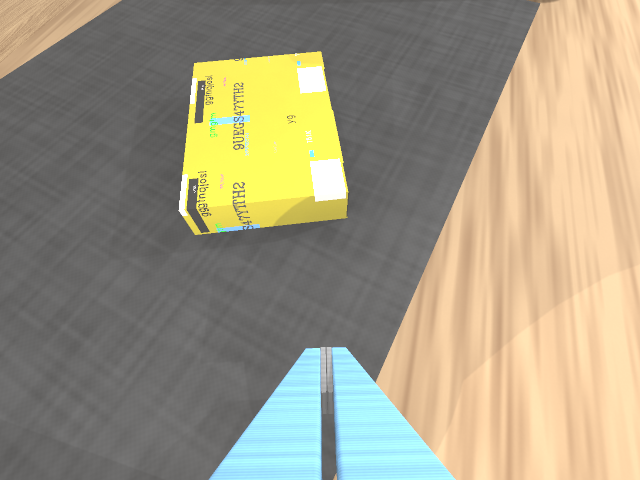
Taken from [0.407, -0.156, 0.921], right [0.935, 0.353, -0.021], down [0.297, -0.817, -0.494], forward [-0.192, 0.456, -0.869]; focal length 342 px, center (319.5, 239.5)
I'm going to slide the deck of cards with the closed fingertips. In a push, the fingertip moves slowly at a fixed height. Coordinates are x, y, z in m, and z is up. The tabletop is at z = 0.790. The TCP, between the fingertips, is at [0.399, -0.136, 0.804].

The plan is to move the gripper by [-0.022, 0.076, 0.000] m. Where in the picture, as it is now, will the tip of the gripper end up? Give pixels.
[338, 171]

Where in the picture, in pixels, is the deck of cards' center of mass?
[264, 134]

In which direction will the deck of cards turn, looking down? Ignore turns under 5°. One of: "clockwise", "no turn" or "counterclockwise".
counterclockwise

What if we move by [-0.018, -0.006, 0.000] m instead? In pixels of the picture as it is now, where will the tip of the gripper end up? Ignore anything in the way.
[268, 356]
